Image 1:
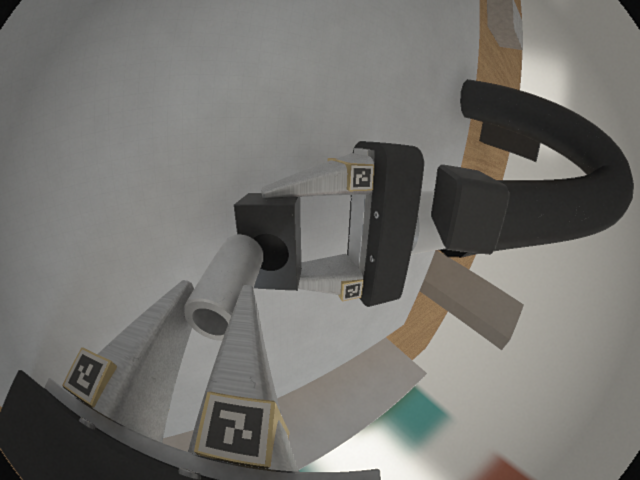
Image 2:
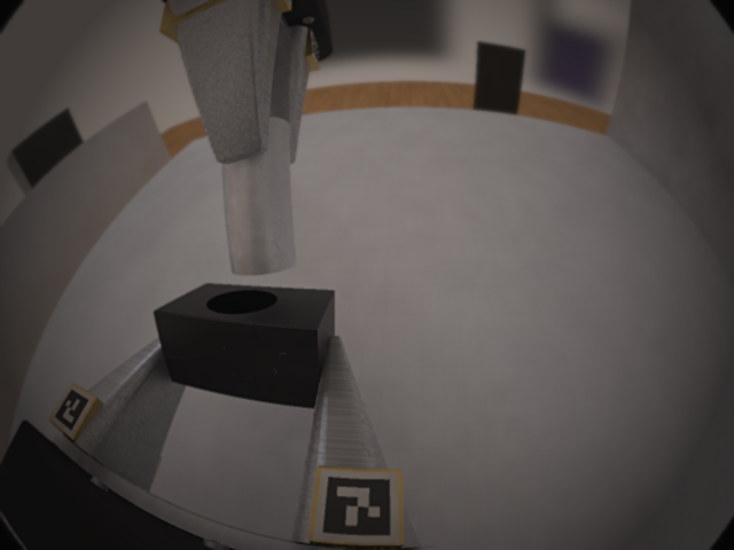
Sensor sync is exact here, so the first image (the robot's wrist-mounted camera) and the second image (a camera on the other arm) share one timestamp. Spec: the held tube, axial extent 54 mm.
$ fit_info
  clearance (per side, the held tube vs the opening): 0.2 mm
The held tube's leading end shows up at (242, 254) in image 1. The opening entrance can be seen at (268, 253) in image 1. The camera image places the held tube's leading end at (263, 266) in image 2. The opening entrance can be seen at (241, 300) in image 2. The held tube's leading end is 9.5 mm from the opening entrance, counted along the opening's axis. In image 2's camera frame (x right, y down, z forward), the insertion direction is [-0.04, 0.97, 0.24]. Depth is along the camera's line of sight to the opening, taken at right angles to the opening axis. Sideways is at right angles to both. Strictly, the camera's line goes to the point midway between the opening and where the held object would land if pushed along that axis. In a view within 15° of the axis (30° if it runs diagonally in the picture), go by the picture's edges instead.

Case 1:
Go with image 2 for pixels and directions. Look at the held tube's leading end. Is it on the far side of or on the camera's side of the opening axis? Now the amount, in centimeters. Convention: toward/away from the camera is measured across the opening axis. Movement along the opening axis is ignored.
Far side, 1.0 cm
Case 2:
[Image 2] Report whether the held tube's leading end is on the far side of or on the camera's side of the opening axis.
Far side
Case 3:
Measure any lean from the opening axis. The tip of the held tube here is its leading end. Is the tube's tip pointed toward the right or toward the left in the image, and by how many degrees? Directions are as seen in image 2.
Toward the right, 5°
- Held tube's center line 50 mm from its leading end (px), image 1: (213, 315)
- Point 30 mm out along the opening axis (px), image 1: (255, 280)
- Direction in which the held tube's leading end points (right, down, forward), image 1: [-0.01, -0.48, 0.88]
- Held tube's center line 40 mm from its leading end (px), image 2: (255, 161)
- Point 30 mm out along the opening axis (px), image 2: (237, 213)
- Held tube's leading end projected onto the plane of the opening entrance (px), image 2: (265, 290)
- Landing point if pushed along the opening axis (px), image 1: (246, 246)
